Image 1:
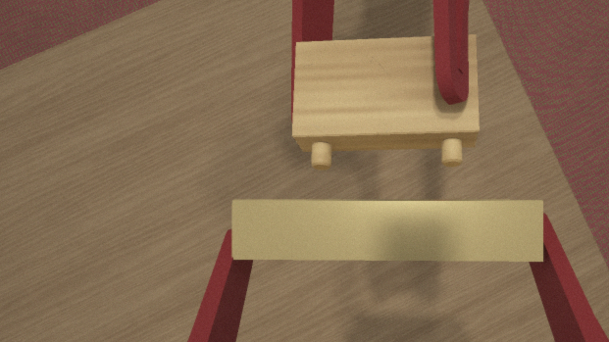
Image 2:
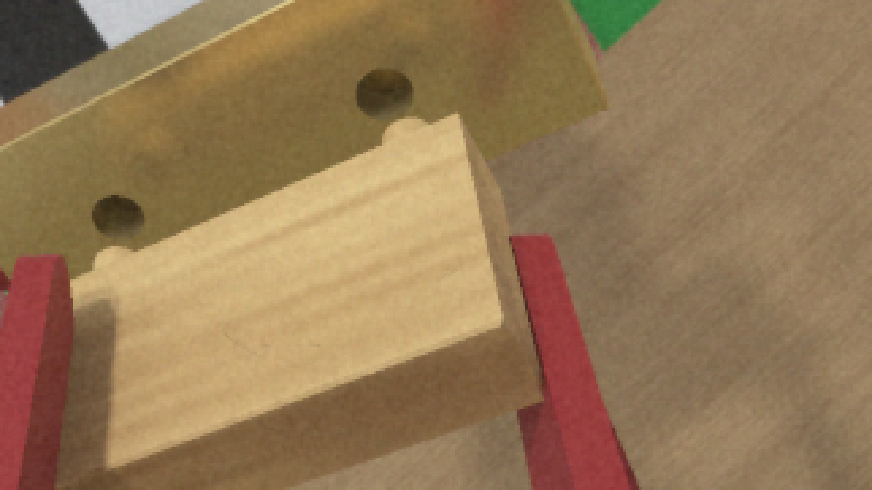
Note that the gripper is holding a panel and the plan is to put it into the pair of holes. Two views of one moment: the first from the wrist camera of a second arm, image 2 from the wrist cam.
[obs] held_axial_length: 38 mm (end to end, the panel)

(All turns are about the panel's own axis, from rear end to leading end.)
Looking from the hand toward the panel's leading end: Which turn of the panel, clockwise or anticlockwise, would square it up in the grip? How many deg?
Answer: Clockwise, 26.3°
